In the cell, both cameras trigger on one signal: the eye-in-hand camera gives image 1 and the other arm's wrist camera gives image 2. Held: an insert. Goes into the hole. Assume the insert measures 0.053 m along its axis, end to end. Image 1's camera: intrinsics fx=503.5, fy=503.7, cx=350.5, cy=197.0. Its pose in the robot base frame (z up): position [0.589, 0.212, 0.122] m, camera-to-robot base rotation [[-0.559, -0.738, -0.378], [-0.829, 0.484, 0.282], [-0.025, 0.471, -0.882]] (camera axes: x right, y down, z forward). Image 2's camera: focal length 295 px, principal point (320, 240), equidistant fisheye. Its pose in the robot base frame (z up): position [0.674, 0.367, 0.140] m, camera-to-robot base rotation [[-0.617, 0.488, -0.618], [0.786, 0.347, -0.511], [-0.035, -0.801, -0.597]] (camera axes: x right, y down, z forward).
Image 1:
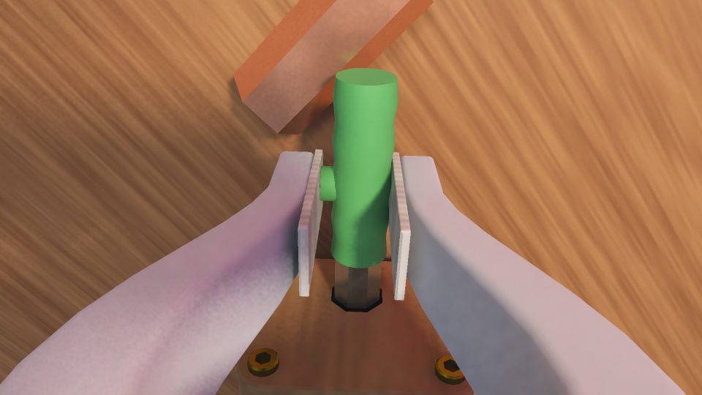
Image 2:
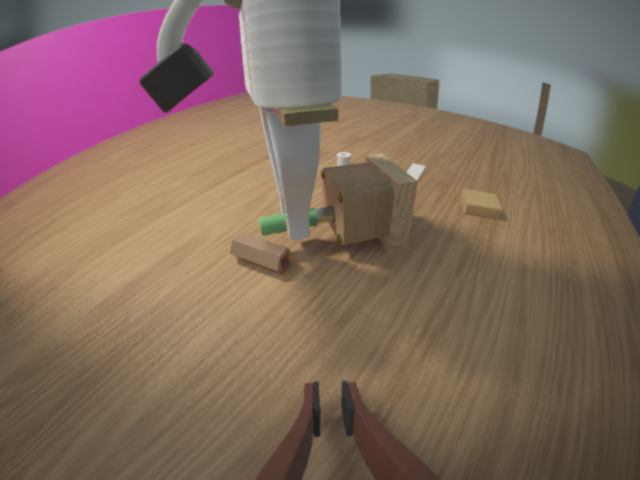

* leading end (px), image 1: (356, 294)
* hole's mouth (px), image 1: (356, 294)
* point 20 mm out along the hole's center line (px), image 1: (359, 224)
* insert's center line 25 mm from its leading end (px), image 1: (360, 204)
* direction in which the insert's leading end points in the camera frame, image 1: [-0.03, 0.88, 0.47]
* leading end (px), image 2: (332, 213)
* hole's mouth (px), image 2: (332, 213)
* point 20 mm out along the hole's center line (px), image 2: (306, 218)
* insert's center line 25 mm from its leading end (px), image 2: (299, 219)
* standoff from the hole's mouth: 0 mm
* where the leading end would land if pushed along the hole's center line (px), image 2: (332, 213)
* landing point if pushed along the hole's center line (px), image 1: (356, 294)
